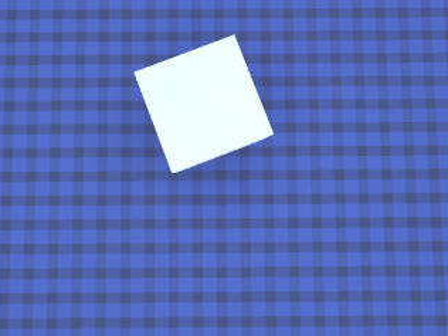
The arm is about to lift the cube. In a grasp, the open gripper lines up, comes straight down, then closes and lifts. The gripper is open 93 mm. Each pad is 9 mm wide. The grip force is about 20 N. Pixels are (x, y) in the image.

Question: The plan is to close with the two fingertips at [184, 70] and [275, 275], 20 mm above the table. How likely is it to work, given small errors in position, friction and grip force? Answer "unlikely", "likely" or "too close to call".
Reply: too close to call
